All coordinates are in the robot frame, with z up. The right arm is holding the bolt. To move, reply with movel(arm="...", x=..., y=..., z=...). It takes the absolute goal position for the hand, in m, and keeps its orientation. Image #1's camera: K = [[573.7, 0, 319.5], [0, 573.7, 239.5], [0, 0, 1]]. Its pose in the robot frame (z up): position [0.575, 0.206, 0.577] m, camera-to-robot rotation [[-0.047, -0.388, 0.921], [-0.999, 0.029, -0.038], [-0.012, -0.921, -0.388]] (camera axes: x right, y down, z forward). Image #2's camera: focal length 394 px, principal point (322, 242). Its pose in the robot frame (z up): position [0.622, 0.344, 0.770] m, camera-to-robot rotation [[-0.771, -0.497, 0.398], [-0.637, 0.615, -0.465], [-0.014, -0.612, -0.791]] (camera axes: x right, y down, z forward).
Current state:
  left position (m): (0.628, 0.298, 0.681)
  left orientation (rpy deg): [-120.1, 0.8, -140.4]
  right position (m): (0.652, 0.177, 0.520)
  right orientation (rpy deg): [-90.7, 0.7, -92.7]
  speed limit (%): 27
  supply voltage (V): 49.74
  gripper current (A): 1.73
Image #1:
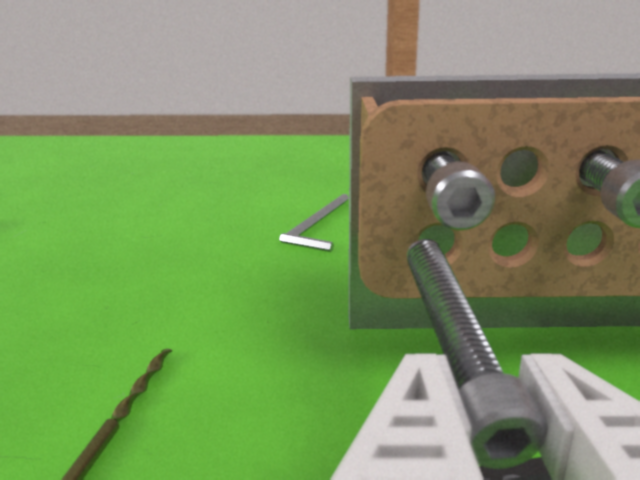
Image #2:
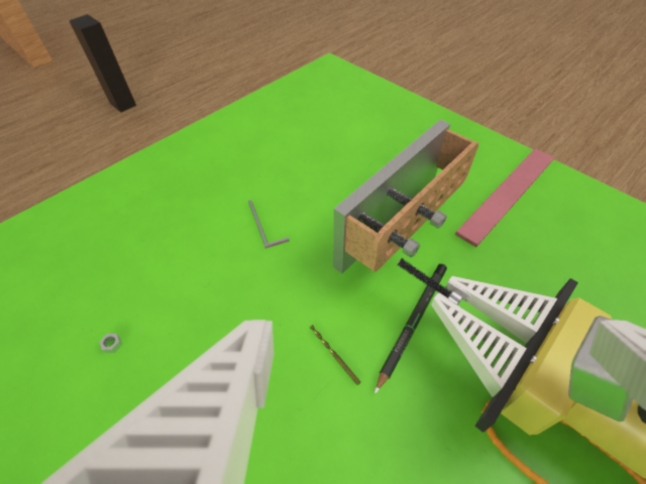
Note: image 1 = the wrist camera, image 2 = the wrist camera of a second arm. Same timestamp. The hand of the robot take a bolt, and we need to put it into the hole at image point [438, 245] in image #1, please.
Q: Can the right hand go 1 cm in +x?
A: movel(arm="right", x=0.662, y=0.177, z=0.520)
